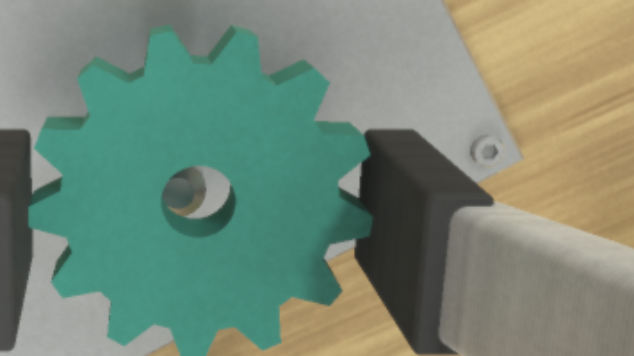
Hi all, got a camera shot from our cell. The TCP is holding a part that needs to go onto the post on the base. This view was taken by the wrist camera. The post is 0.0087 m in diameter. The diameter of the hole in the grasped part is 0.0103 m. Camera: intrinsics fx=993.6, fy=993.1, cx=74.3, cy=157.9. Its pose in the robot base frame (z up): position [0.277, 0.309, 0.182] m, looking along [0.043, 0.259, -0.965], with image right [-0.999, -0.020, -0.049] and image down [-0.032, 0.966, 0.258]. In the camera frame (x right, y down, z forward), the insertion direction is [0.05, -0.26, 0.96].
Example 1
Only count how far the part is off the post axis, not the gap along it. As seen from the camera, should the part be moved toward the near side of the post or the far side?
far

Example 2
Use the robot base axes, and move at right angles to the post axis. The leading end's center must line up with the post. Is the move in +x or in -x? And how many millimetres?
+x, 2.4 mm

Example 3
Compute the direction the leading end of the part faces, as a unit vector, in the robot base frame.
[-0.02, 0.03, -1.00]

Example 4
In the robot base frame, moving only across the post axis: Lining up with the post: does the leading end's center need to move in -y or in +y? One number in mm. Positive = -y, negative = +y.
-1.7

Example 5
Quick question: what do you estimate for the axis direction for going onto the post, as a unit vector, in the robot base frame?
[0.00, 0.00, -1.00]

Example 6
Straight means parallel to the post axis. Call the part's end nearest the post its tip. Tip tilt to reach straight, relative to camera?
2.1° toward the camera.
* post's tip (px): (177, 193)
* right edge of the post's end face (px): (194, 190)
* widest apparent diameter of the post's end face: 33 px
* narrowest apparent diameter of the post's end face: 31 px
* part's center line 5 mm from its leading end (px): (196, 193)
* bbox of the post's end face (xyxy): [161, 177, 194, 209]
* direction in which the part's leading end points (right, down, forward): [0.07, -0.23, 0.97]
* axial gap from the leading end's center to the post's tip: 1.1 mm
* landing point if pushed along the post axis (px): (194, 182)
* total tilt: 2.2°
